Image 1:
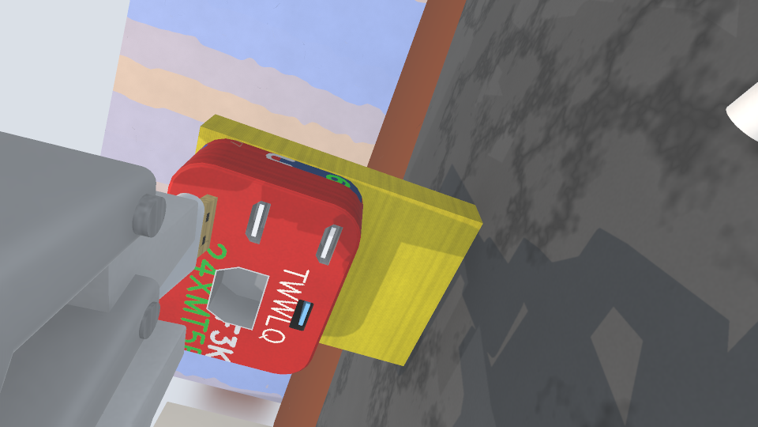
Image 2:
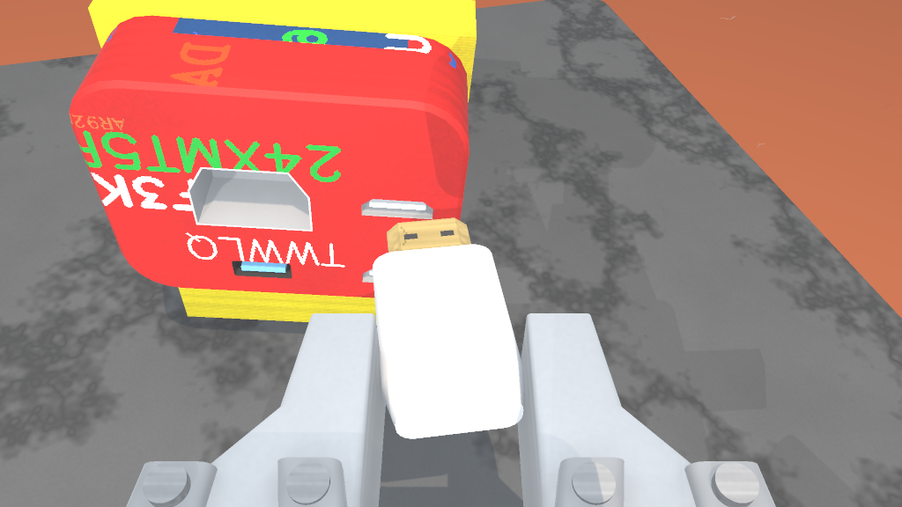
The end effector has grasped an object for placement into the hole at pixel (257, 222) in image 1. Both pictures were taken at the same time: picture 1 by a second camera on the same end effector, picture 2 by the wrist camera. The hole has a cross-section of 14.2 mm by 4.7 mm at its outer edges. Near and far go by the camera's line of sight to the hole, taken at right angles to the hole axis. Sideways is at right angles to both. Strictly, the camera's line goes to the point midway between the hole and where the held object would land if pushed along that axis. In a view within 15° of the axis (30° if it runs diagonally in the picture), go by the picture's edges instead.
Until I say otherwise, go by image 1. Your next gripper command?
Tilt the object's tail end 10 degrees right and 5 degrees away from the camera, pivoting on its tip. Turn it 5 degrees clockwise, as seen from its tail end. Move the object 12 mm right and 3 mm away from the camera. Then slide it straight in.
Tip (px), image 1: [205, 220]
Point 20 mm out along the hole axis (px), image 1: [236, 261]
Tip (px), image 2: [426, 229]
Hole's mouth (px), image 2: [397, 209]
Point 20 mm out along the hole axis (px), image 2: [392, 287]
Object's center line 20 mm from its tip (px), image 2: [440, 310]
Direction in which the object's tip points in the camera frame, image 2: [-0.13, -0.64, 0.75]
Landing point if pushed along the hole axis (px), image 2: [428, 171]
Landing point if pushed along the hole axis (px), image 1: [224, 194]
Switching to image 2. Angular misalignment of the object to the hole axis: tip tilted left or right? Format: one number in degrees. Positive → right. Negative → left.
-7
